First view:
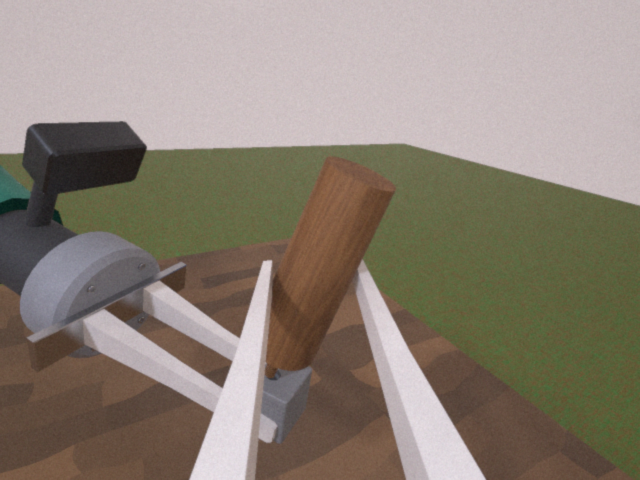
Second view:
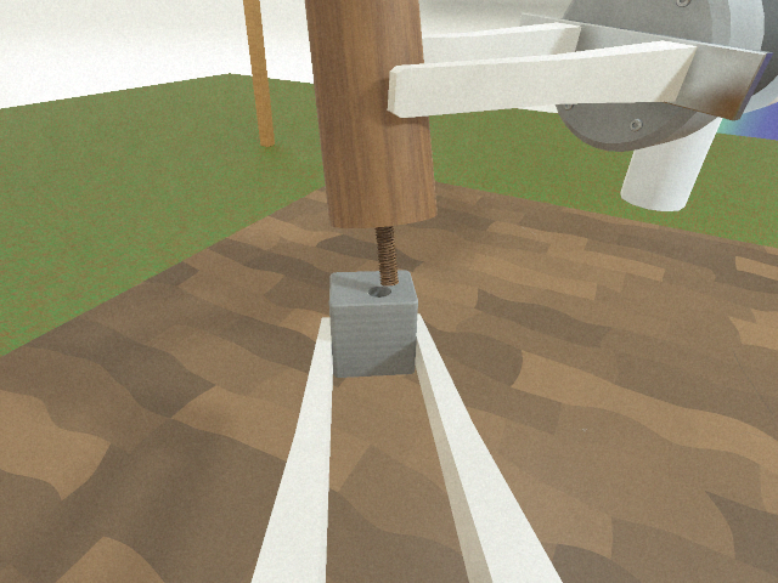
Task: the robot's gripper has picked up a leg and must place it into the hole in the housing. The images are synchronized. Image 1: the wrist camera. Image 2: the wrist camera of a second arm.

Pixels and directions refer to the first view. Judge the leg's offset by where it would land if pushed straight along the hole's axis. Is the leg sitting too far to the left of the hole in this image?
Yes

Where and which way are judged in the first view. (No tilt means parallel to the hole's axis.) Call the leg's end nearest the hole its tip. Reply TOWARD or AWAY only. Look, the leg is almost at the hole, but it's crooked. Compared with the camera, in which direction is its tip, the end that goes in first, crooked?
AWAY

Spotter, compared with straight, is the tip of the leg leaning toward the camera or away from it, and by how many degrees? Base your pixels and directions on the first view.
Away from the camera, 1.6°

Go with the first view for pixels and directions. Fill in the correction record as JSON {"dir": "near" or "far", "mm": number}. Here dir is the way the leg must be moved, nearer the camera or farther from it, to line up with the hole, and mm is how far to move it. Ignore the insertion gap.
{"dir": "far", "mm": 2.6}

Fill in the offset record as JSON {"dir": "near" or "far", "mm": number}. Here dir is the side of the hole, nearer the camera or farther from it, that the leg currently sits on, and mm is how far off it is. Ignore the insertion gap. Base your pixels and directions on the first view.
{"dir": "near", "mm": 2.6}
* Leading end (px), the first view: (269, 373)
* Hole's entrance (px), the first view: (273, 374)
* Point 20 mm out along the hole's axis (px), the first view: (277, 343)
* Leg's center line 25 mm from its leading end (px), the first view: (286, 336)
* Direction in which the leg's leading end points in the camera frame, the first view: [-0.37, 0.84, 0.41]
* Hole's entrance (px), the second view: (379, 291)
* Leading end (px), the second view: (389, 283)
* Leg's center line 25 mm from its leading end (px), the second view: (381, 204)
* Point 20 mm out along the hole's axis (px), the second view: (379, 233)
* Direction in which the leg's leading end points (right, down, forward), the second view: [0.10, 0.95, 0.29]
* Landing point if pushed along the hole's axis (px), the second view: (389, 291)
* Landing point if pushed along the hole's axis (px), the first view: (268, 378)

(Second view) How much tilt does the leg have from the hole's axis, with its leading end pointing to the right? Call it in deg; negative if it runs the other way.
6.0

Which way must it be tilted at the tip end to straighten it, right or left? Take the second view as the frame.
left

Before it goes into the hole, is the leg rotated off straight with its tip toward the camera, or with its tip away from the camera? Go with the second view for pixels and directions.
It's rotated with its tip toward the camera.

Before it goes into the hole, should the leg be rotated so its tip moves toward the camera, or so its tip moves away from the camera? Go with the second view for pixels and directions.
It should be rotated so its tip moves away from the camera.
